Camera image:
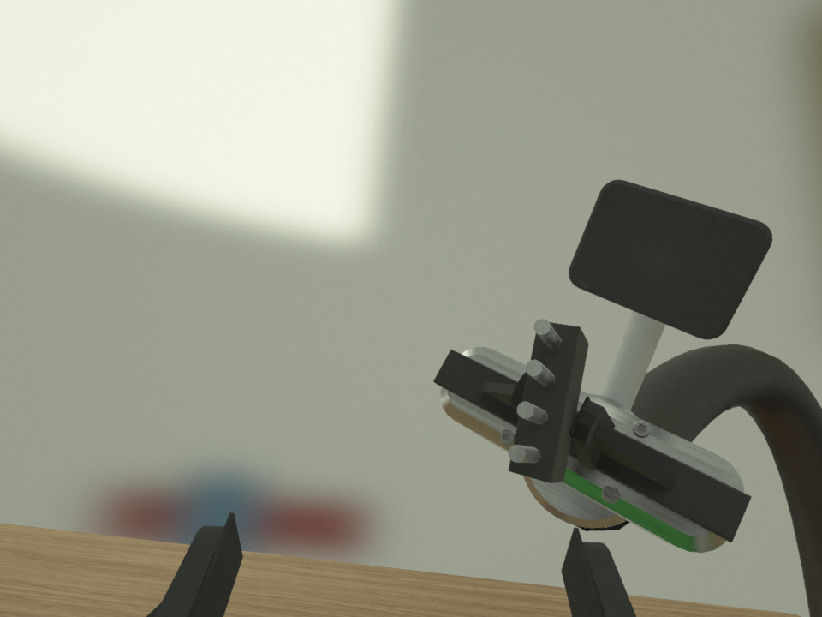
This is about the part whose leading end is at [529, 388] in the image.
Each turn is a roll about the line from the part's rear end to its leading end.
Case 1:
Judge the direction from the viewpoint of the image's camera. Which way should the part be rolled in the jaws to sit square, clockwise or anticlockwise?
Clockwise

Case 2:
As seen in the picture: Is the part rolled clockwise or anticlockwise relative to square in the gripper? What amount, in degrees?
Anticlockwise, 15°
